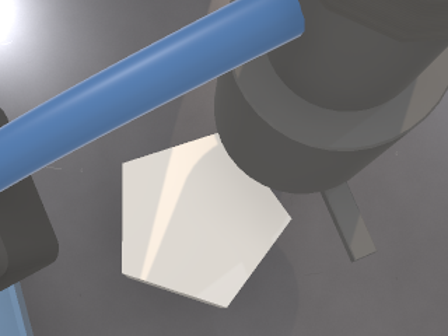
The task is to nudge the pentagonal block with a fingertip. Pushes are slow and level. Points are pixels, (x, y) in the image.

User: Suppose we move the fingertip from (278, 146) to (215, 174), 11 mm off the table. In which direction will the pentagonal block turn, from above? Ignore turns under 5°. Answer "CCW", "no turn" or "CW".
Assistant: CCW
